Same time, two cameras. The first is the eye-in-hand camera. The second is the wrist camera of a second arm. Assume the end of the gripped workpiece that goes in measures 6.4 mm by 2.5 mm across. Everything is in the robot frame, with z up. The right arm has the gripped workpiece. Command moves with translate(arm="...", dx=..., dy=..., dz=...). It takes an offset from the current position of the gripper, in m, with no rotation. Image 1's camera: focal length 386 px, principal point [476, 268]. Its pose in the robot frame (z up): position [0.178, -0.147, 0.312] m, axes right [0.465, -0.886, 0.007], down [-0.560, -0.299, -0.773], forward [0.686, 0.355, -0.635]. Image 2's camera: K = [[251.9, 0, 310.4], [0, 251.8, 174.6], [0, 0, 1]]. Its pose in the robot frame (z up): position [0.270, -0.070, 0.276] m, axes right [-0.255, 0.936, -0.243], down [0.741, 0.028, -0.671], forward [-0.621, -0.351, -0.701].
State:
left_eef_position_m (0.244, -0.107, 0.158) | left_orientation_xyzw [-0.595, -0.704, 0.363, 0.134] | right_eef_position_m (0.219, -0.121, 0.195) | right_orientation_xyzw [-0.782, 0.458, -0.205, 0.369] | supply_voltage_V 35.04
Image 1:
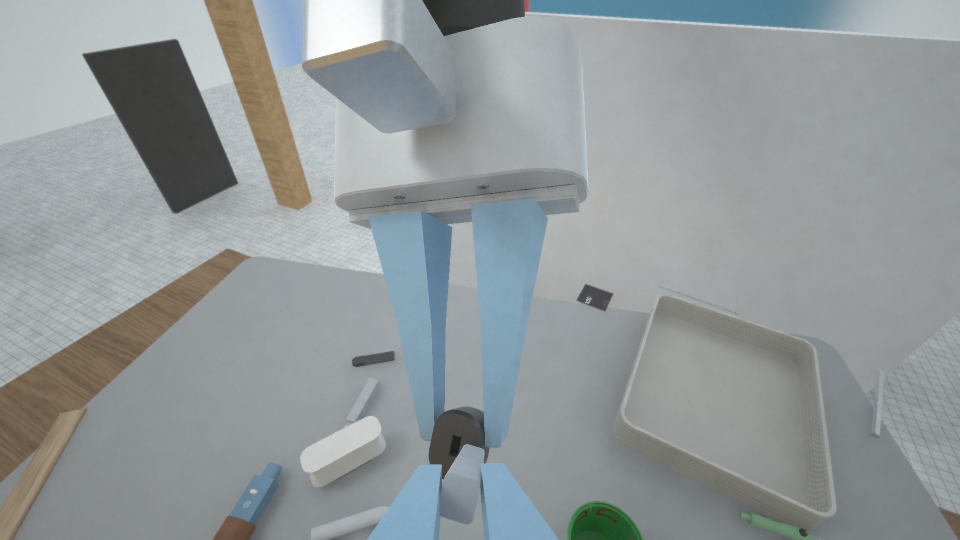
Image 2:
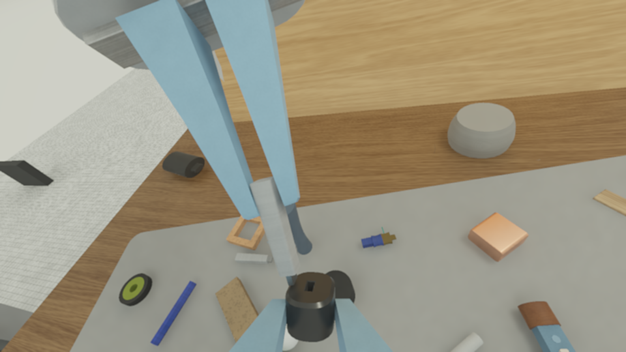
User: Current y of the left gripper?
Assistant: -0.107 m
